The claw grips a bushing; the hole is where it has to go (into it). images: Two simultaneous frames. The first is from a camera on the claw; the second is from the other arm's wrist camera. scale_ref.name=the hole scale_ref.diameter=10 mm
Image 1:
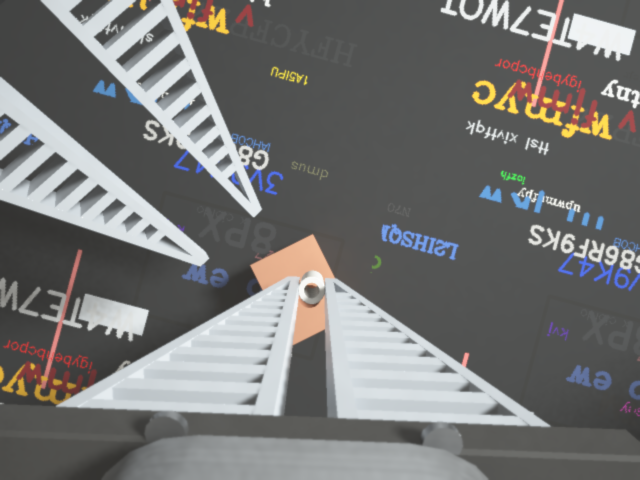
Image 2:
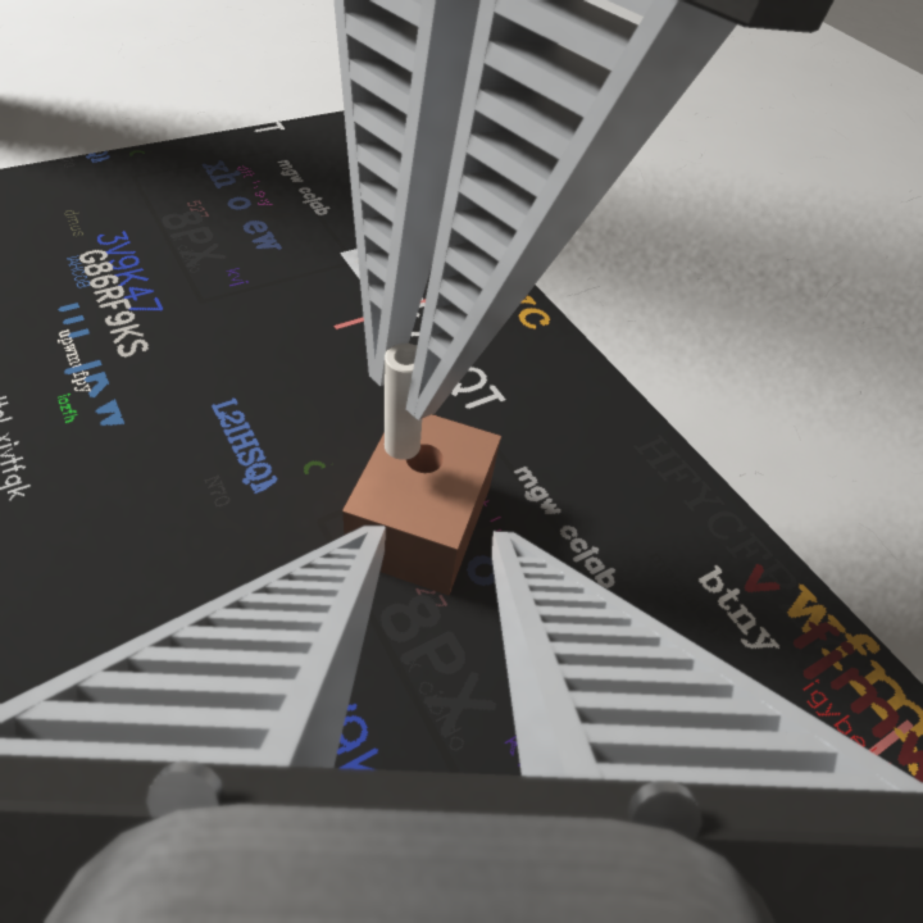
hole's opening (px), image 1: (309, 296)
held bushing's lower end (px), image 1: (312, 281)
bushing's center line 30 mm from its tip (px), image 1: (311, 290)
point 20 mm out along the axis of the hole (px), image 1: (309, 303)
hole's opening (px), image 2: (424, 458)
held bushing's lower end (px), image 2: (402, 445)
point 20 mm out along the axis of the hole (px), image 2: (429, 407)
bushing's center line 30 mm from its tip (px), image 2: (405, 357)
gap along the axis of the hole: 10.2 mm
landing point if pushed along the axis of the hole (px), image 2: (401, 470)
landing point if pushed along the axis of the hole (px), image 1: (312, 279)

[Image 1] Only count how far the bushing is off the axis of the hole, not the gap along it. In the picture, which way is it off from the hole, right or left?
right

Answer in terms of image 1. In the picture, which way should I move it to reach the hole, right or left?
left

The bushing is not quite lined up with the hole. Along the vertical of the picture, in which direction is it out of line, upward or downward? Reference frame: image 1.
Upward

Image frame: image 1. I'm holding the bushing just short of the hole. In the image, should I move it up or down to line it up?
down
